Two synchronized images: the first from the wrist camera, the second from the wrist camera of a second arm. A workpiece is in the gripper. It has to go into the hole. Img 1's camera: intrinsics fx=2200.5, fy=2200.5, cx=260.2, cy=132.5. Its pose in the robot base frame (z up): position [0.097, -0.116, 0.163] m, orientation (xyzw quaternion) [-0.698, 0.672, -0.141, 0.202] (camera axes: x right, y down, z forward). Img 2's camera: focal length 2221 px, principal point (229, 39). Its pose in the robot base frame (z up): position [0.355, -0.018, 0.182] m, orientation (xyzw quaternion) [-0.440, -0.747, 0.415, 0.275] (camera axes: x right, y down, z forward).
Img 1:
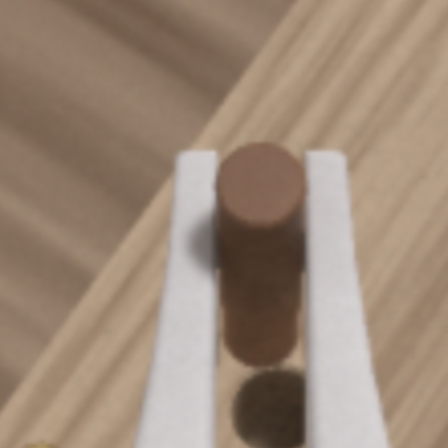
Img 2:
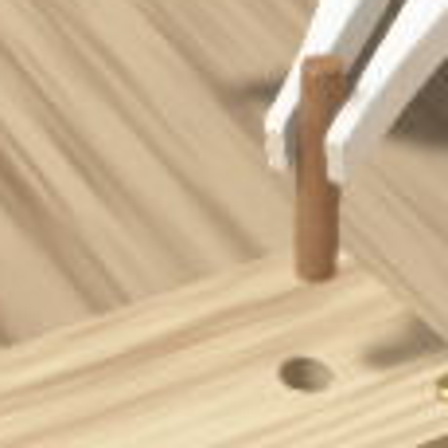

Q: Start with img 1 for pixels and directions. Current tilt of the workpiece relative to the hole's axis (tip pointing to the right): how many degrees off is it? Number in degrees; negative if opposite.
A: -3
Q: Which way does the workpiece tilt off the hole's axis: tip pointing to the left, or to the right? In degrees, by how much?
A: left, 3 deg
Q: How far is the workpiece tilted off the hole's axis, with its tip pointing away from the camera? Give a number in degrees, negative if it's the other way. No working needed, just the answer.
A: 6
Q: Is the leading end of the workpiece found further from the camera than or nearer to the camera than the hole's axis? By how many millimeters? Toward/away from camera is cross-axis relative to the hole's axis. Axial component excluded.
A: 0 mm
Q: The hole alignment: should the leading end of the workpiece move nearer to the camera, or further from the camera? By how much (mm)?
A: 0 mm
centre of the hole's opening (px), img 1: (275, 410)
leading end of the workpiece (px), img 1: (260, 332)
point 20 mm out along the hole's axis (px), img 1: (255, 301)
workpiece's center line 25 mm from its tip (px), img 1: (260, 199)
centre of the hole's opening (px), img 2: (307, 372)
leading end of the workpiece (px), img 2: (315, 272)
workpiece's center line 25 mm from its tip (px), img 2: (321, 82)
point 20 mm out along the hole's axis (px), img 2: (317, 238)
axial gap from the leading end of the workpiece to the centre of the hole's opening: 15 mm
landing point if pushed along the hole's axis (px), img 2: (307, 371)
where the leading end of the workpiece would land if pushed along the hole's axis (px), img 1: (275, 411)
